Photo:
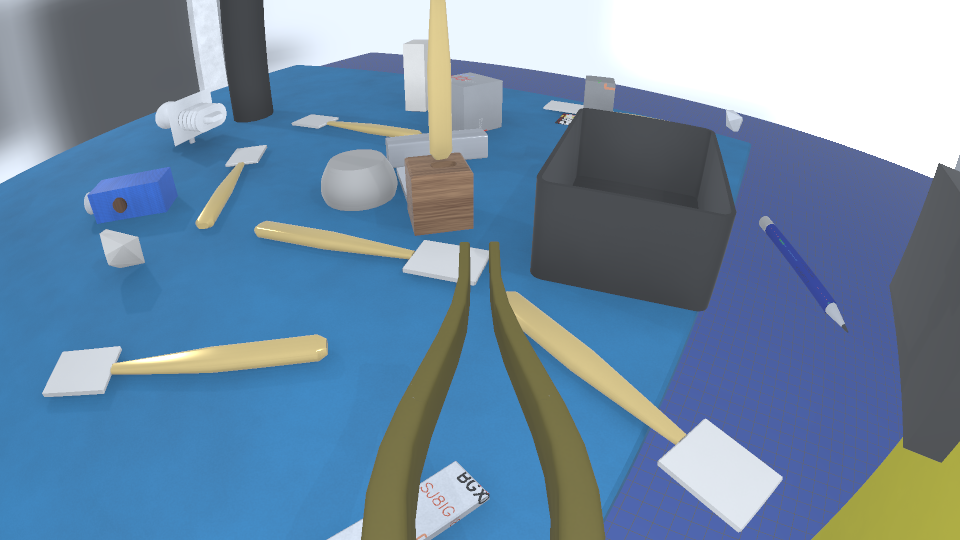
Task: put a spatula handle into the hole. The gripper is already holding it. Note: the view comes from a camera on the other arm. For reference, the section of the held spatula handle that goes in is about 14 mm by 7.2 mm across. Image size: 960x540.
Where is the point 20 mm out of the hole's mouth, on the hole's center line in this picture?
(442, 132)
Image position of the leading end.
(441, 157)
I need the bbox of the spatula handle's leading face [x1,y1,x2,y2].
[434, 156, 448, 159]
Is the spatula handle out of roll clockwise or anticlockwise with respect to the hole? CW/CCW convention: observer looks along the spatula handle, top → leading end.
Anticlockwise
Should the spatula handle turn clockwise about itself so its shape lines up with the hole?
Yes
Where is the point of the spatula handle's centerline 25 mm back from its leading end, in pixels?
(440, 117)
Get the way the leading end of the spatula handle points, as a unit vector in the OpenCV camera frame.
[-0.01, 0.82, 0.57]
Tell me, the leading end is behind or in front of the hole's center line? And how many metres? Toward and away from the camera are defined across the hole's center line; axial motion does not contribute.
0.0048 m behind
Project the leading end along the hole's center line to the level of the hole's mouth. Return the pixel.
(441, 161)
